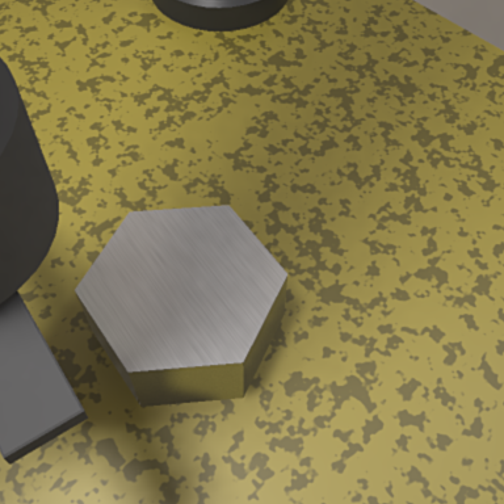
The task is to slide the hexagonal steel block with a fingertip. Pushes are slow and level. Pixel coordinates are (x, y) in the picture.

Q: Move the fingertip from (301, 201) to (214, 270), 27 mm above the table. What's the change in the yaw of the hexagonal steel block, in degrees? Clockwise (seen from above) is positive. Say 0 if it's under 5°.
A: 0
